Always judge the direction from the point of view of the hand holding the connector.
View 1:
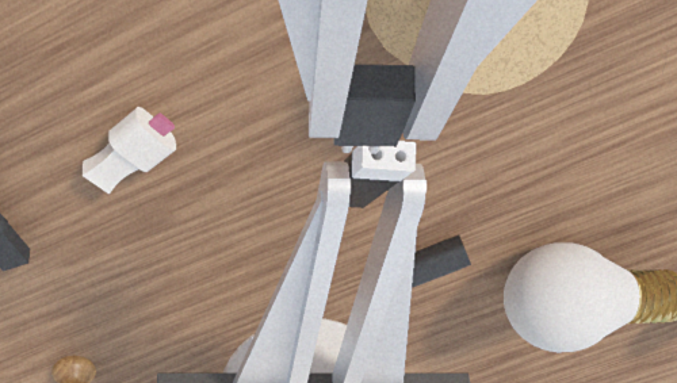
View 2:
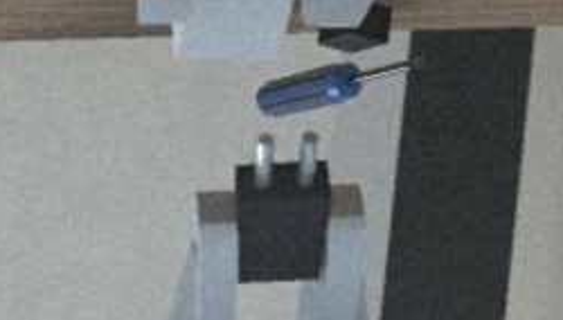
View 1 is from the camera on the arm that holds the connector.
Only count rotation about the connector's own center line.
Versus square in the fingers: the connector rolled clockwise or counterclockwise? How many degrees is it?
0°
